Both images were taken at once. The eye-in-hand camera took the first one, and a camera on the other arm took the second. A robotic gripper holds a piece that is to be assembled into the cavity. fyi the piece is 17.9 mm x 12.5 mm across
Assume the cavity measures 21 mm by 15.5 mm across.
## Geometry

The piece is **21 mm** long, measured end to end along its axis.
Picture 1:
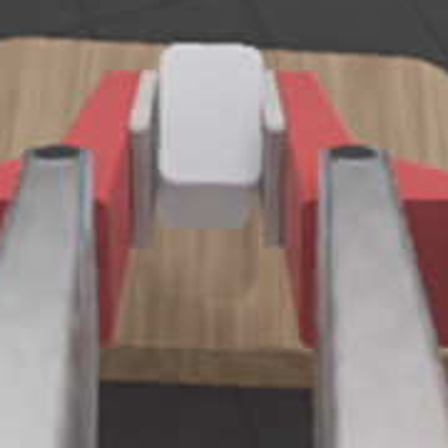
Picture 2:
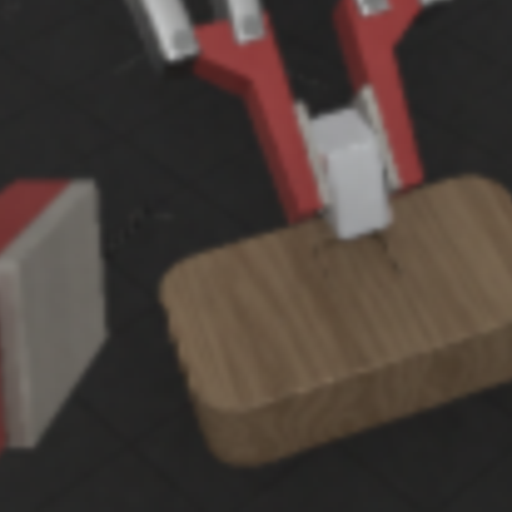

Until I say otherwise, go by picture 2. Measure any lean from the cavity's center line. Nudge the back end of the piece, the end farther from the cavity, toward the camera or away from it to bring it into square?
Toward the camera
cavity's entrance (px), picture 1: [198, 230]
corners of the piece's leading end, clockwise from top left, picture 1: [161, 104], [248, 107], [248, 230], [156, 227]
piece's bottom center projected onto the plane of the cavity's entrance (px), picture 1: [198, 212]
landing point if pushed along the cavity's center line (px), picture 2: [361, 265]
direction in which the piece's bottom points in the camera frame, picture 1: [-0.04, 0.41, 0.91]
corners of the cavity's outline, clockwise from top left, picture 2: [312, 240], [374, 221], [404, 276], [339, 296]

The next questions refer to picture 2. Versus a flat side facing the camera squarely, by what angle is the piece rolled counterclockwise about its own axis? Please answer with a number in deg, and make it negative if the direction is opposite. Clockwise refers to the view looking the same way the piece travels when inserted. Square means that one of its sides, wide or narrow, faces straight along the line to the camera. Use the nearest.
13
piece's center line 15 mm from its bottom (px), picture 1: [208, 130]

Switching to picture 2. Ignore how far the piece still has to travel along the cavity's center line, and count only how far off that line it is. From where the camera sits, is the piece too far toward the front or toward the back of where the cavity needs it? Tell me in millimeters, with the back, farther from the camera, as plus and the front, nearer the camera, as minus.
-2.8 mm

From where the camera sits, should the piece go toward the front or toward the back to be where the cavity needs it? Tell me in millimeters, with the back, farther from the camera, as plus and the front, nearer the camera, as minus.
+2.8 mm

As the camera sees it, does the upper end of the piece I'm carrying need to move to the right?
Yes

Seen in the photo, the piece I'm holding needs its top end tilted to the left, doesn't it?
No
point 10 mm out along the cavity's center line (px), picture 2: [353, 225]
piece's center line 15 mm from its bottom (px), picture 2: [344, 156]
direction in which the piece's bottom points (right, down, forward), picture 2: [0.11, 0.87, 0.49]
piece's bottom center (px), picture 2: [354, 214]
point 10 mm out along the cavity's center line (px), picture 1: [201, 202]
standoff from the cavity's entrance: 15.6 mm

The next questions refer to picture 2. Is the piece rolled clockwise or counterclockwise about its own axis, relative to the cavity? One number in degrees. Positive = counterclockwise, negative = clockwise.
1
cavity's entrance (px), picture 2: [357, 257]
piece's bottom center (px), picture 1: [203, 165]
